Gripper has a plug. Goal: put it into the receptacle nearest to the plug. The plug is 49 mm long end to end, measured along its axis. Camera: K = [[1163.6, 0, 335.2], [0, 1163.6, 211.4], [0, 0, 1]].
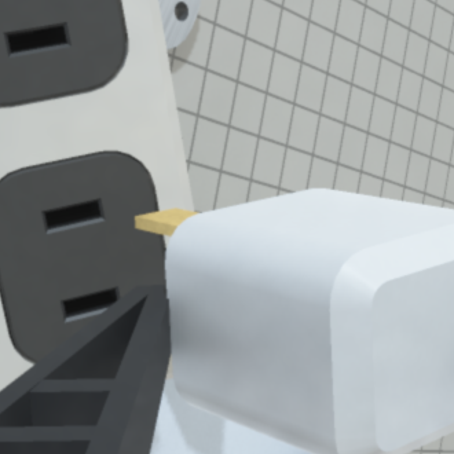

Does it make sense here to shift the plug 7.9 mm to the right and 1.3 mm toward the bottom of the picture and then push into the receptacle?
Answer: Not yet. That move goes the wrong way. Swing the plug's back end 22 degrees to the left and 3 degrees toward the bottom of the picture, pivoting on its tip. Twist it 7 degrees anticlockwise, as seen from its back end. Shift the plug 7.9 mm to the left and 1.3 mm toward the bottom of the picture. Then slide it straight in.
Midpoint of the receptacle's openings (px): (82, 260)
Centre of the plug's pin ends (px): (157, 265)
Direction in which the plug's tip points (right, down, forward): [-0.69, -0.13, 0.71]
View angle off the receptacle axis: 19 degrees
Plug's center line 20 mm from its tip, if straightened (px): (199, 313)
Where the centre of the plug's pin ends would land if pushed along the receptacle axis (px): (140, 245)
